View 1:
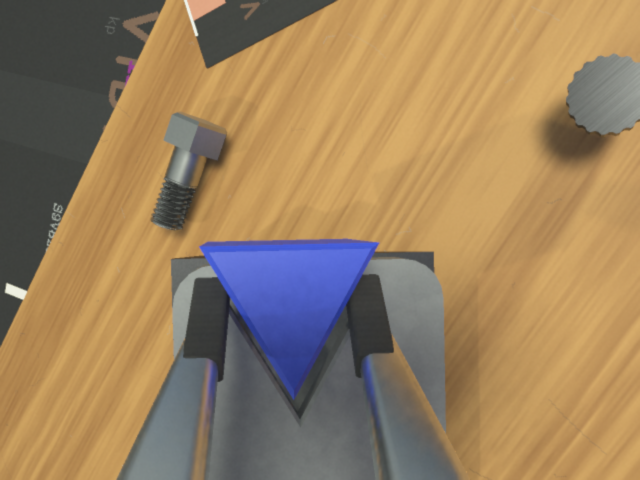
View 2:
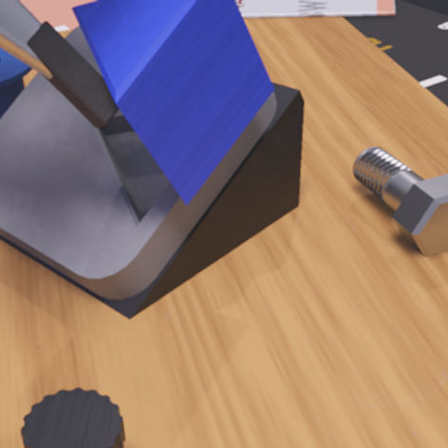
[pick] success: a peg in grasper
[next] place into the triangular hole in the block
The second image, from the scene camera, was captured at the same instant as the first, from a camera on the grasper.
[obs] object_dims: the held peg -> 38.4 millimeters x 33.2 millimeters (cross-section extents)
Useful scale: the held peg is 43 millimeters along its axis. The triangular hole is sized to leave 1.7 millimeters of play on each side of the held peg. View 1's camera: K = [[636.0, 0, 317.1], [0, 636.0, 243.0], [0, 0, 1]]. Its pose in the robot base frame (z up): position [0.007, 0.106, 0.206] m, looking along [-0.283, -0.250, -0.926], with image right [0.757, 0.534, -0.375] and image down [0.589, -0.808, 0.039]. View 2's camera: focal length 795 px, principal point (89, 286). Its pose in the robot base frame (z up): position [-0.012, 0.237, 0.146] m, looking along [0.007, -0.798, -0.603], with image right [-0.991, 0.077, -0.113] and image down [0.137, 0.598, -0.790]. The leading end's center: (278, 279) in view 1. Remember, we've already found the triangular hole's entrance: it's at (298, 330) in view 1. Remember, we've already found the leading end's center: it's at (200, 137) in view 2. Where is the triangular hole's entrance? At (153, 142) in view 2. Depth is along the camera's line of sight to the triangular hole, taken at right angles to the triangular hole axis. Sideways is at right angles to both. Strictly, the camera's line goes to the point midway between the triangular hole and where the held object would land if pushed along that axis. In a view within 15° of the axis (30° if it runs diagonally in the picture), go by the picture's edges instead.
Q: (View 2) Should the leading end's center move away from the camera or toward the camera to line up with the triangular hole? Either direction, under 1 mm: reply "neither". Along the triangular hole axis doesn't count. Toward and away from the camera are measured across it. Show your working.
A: Leading end at (200, 137), triangular hole at (153, 142)
Gap along the axis ≈ 2.4 mm
Pushed straight in, it lands at (204, 142)
Its miss has a component of 28.5 px toward the camera
Scale that way ≈ 2.62 px/mm
Offset = 28.5 / 2.62 = 10.9 mm
=> away
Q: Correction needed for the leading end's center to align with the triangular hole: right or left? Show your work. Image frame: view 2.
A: Leading end at (200, 137), triangular hole at (153, 142)
Gap along the axis ≈ 2.4 mm
Pushed straight in, it lands at (204, 142)
Its miss has a component of 42.6 px right
Scale that way ≈ 3.75 px/mm
Offset = 42.6 / 3.75 = 11.4 mm
=> left
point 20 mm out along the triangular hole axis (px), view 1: (305, 344)
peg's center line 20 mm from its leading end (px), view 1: (284, 286)
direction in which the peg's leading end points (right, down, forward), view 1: [-0.13, -0.03, 0.99]
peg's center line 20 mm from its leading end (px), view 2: (171, 88)
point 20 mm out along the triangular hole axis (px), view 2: (121, 96)
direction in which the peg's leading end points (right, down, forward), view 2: [0.46, 0.46, 0.76]
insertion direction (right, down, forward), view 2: [0.46, 0.46, 0.76]
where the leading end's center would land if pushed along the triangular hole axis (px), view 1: (278, 279)
